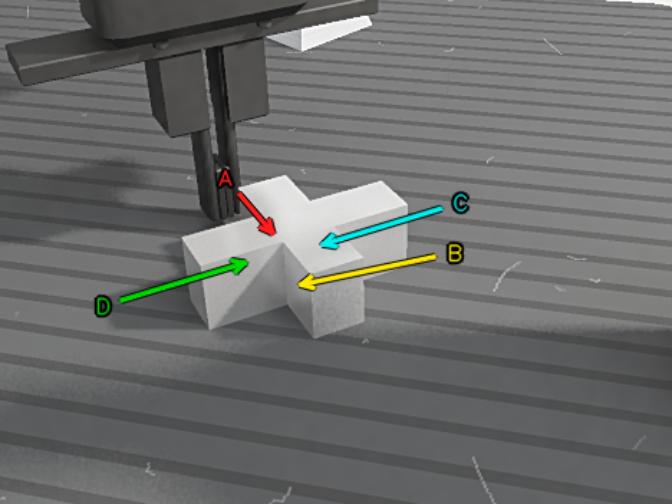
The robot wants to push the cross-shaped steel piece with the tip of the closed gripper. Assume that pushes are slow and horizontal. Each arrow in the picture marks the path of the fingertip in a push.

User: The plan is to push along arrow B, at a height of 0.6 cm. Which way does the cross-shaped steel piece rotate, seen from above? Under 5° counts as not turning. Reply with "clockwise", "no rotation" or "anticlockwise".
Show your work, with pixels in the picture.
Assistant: The push goes from (434, 256) to (301, 284).
In the picture, it goes mostly left.
The center of mass is at (298, 252). Projected to the push's height, it's at (299, 268).
The push's line passes below the center of mass.
Pushing left, below the center of mass, turns it clockwise.
Answer: clockwise
